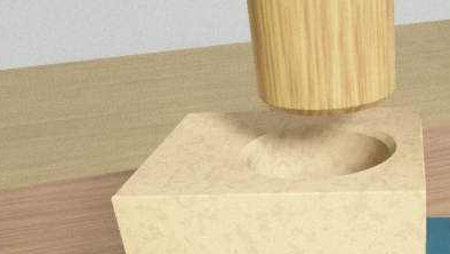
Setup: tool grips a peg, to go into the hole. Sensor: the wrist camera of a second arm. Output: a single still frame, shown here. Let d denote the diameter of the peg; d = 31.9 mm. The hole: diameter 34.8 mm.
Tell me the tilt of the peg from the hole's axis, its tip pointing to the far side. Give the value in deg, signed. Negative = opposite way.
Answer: 0
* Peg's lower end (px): (327, 97)
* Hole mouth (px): (318, 148)
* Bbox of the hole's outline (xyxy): [246, 125, 389, 176]
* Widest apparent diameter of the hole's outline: 143 px
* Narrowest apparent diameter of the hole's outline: 50 px
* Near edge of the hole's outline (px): (319, 175)
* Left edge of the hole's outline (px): (246, 153)
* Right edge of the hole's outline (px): (389, 143)
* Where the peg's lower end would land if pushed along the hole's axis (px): (330, 146)
